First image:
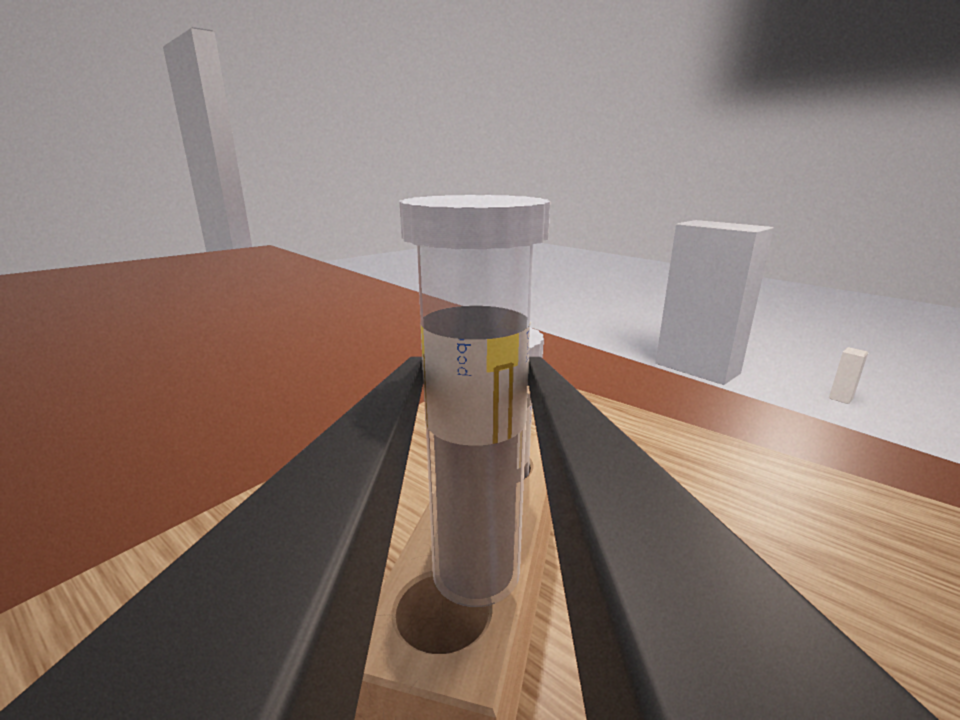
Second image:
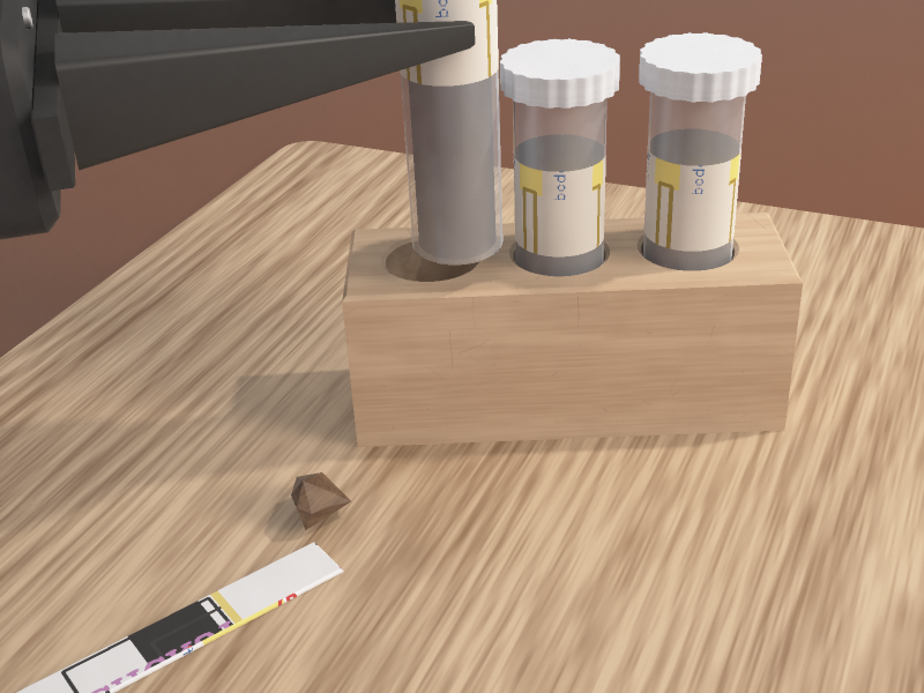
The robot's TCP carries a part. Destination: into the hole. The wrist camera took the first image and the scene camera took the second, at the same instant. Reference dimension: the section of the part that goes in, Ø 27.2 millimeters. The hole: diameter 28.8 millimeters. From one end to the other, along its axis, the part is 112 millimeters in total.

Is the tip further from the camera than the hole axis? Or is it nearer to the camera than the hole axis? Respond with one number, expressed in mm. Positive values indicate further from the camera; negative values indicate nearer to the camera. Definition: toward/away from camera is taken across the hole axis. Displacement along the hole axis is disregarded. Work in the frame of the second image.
-8.9
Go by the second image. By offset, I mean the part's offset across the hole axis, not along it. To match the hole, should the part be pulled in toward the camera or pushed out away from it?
Pushed out
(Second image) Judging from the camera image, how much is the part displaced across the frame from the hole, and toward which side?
8.2 mm toward the right
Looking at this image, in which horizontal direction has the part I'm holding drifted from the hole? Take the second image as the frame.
To the right.
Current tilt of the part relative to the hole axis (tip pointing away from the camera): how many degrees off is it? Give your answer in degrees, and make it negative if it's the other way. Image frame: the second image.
0
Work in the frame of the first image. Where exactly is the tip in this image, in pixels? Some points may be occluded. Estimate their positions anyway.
(476, 572)
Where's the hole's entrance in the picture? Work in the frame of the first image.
(442, 608)
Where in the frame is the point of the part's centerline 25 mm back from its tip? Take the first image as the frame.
(476, 508)
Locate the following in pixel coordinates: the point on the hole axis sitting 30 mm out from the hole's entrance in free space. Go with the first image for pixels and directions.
(439, 531)
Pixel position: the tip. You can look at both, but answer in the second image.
(457, 245)
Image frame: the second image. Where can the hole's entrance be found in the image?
(431, 257)
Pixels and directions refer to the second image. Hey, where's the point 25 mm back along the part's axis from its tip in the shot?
(454, 169)
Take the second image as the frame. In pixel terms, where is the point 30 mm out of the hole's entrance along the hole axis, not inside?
(425, 168)
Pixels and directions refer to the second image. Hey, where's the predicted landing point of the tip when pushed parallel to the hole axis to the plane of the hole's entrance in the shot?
(458, 269)
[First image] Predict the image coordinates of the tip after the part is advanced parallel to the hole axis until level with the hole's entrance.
(476, 592)
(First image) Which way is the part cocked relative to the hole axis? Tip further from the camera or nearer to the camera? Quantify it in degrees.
0°
